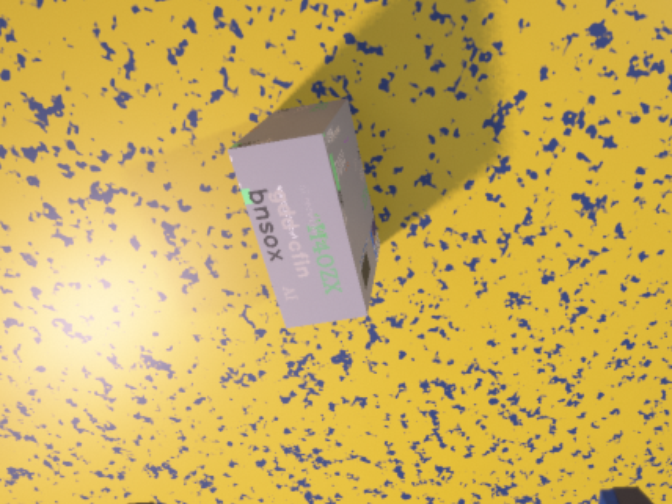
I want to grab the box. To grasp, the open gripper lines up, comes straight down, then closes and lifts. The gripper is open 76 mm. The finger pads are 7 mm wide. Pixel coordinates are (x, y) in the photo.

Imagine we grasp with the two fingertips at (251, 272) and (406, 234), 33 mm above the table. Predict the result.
It's held firmly, and lifts cleanly.
